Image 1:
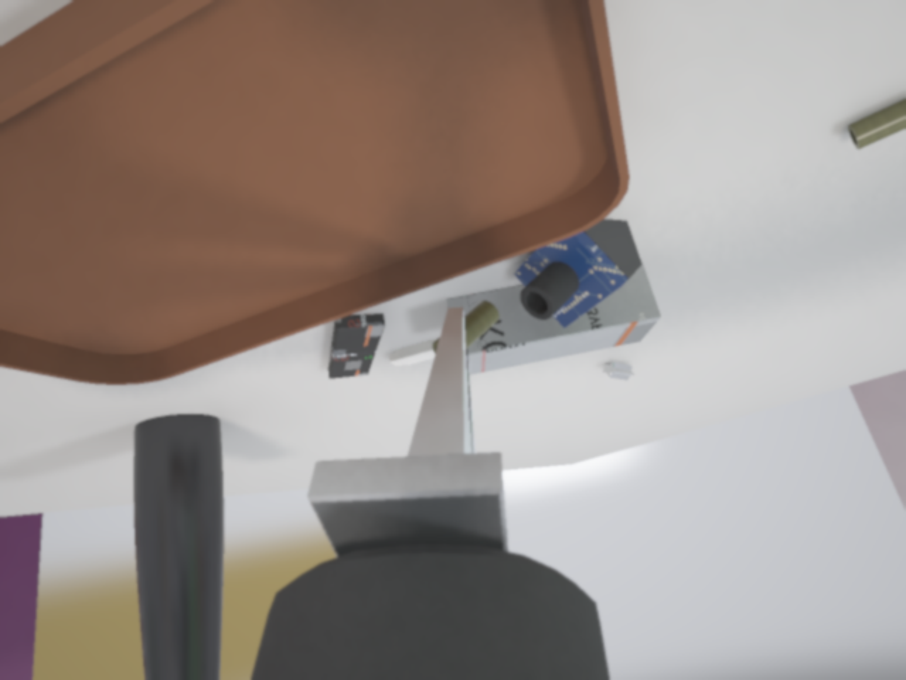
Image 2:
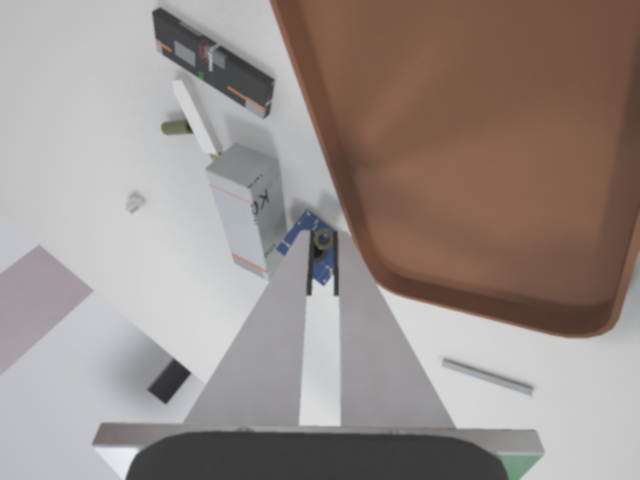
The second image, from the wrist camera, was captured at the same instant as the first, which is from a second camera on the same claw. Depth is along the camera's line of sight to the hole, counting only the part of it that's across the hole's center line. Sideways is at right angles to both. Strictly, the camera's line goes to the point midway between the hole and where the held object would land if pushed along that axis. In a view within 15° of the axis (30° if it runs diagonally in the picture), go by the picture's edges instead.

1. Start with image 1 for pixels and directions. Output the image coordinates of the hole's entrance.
(536, 303)

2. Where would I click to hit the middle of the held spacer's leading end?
(489, 311)

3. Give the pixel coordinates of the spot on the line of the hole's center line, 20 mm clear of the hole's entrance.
(501, 337)

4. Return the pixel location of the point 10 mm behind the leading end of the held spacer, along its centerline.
(469, 328)

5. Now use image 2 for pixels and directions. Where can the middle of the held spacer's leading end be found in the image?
(323, 237)

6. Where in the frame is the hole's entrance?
(315, 250)

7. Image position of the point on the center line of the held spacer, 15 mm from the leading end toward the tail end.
(323, 238)

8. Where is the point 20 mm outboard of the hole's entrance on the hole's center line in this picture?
(314, 253)

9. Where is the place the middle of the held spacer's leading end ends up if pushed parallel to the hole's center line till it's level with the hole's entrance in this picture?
(324, 235)

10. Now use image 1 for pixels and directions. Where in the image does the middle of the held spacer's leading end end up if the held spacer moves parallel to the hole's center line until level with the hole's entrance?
(517, 286)

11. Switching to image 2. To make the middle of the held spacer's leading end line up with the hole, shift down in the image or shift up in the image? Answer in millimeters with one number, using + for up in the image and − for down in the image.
-7

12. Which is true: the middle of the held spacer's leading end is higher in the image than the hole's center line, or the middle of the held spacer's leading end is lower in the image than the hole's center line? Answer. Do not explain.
higher

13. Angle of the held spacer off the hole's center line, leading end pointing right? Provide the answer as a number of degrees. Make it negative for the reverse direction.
0

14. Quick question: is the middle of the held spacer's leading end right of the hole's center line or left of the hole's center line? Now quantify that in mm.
5 mm right

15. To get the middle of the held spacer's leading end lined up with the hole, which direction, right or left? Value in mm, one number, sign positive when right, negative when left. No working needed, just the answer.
-5

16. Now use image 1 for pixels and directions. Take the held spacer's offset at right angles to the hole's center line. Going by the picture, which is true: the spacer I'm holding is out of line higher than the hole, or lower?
higher

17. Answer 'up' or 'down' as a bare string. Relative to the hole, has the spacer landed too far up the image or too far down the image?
up
